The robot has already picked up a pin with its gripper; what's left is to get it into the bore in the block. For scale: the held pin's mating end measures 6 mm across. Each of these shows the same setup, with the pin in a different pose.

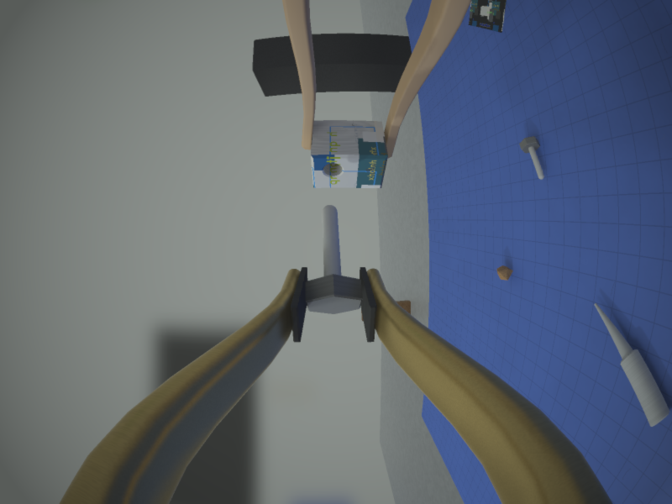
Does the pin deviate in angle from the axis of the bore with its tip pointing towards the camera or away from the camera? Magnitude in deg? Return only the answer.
away, 1°
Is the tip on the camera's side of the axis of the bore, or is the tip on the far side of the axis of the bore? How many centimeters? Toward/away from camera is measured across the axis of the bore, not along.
0.00 cm
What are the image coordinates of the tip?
[329, 206]
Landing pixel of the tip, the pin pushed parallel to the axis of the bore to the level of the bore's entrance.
[329, 170]
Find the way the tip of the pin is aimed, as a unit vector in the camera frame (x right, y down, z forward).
[-0.05, -0.88, 0.47]
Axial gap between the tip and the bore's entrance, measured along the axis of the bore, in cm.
1.94 cm

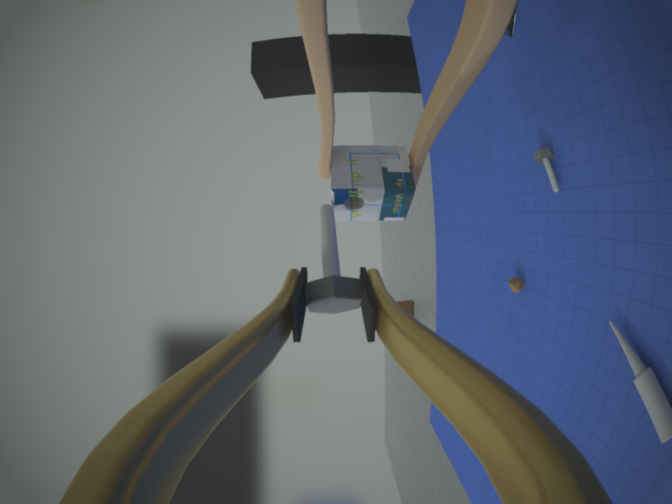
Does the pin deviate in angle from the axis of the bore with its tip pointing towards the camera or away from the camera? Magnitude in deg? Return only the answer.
0°
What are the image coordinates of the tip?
[325, 205]
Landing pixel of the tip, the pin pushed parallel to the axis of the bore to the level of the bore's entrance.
[325, 205]
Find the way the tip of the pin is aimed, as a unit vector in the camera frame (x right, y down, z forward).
[-0.09, -0.89, 0.44]
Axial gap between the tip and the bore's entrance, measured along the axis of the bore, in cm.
0.02 cm

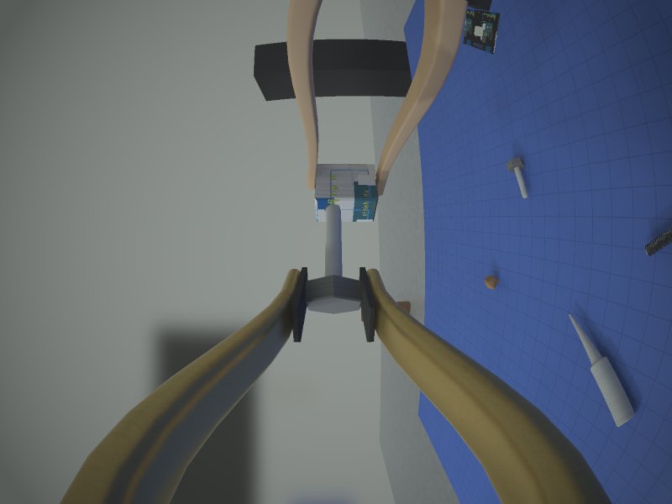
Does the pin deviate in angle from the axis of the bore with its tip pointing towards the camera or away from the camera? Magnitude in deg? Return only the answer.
0°
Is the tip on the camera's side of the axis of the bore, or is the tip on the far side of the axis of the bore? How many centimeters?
camera's side, 3.20 cm
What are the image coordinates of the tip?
[333, 205]
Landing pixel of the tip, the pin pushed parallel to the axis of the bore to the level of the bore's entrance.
[333, 167]
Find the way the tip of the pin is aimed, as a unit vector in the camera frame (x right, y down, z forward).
[-0.01, -0.89, 0.45]
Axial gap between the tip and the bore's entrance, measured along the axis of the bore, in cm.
2.08 cm

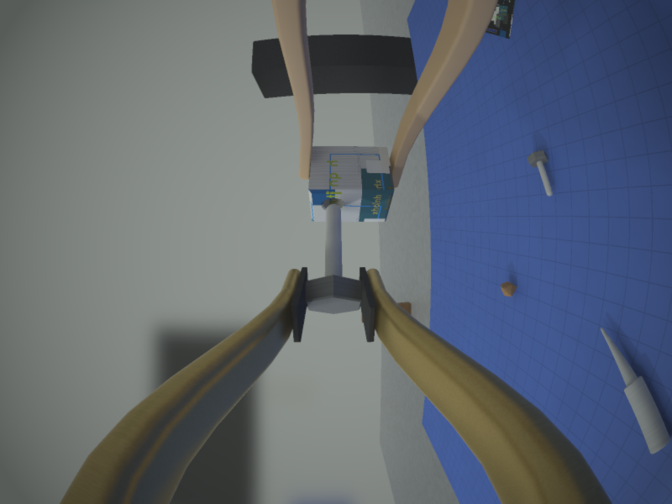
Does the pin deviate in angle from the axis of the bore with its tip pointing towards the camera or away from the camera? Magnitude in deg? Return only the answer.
0°
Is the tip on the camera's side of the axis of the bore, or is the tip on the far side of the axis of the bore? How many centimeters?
0.00 cm
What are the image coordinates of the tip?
[333, 205]
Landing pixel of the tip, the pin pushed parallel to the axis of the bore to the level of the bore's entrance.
[333, 205]
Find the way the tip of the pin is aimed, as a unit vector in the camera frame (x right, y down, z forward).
[-0.01, -0.89, 0.45]
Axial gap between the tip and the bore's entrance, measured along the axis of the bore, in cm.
0.01 cm

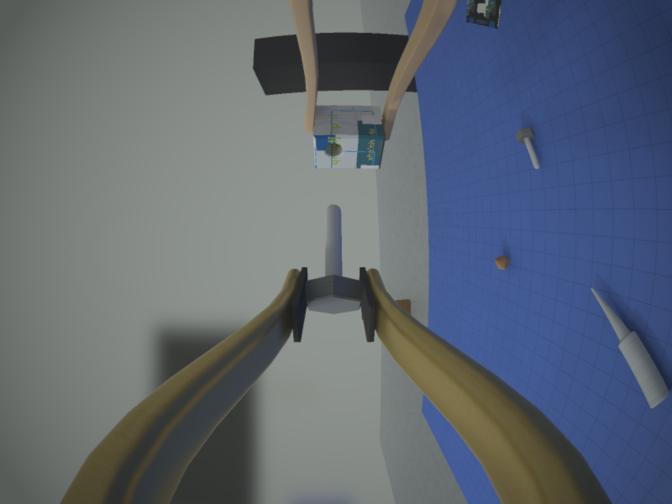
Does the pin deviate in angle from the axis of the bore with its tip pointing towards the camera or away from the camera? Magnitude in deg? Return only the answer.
0°
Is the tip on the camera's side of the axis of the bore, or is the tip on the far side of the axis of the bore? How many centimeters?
0.00 cm
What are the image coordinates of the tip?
[333, 205]
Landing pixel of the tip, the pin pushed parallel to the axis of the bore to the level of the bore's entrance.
[333, 150]
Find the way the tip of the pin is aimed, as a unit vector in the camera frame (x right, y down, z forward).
[-0.01, -0.89, 0.46]
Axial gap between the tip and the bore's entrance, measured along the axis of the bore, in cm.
3.18 cm

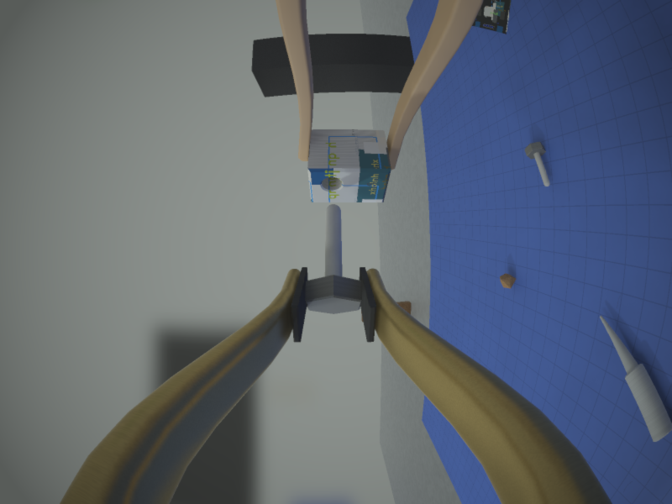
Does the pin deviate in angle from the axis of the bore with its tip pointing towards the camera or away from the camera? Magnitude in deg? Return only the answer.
0°
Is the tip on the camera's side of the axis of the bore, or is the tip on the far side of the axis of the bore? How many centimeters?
far side, 0.24 cm
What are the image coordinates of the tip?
[333, 205]
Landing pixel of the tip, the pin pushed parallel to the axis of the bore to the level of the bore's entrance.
[333, 188]
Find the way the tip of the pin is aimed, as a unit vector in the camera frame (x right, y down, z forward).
[-0.01, -0.89, 0.45]
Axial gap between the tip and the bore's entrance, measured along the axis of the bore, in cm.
0.88 cm

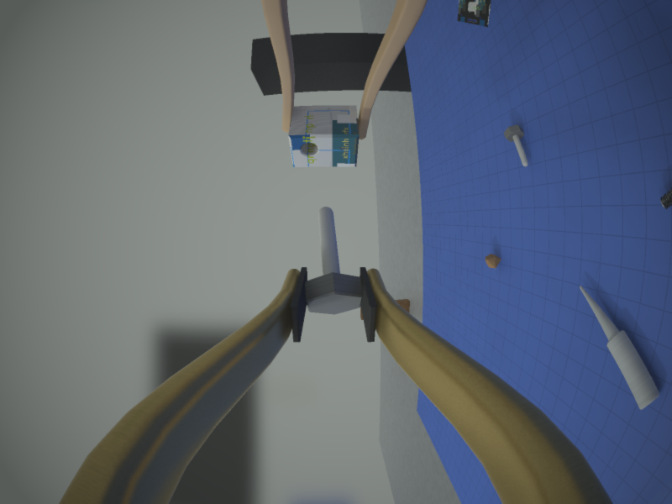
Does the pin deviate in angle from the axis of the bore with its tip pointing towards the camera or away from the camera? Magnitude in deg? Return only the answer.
away, 4°
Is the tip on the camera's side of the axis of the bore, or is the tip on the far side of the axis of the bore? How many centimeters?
camera's side, 0.11 cm
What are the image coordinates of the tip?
[325, 208]
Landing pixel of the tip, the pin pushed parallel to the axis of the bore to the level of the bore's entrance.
[326, 148]
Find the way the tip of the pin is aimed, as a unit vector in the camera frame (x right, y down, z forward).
[-0.09, -0.86, 0.50]
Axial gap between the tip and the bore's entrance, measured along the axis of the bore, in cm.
3.50 cm
